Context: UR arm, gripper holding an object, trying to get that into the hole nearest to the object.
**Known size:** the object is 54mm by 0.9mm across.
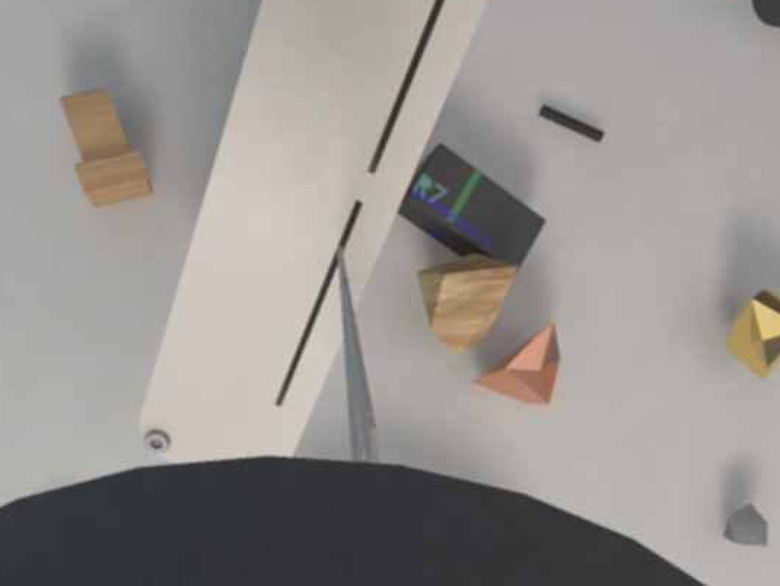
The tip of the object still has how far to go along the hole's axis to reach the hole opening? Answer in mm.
9.5 mm
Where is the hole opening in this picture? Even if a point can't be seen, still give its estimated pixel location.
(315,311)
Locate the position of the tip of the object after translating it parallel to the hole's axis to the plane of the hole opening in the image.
(348,346)
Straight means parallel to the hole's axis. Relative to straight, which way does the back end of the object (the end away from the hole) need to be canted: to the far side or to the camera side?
Far side
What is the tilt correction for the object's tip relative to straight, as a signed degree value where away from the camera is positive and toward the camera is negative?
-7°
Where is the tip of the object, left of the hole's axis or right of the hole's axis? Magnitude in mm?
right, 8.5 mm
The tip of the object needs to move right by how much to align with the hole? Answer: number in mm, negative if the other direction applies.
-8.5
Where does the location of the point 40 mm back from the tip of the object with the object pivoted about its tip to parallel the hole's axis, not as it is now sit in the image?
(338,470)
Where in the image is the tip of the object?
(347,365)
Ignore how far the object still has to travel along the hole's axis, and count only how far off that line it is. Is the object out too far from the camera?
Yes
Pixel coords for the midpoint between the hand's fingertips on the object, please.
(379,529)
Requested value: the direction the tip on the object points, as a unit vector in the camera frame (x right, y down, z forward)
[-0.18, -0.49, 0.85]
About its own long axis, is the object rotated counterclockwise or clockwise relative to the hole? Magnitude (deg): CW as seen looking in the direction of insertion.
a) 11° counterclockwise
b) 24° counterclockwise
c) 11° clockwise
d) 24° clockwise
b
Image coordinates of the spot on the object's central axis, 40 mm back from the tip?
(359,448)
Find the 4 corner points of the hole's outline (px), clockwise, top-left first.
(354,202), (362,205), (281,404), (275,402)
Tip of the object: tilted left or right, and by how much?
Left by 5°
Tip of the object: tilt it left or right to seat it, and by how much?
Right by 5°
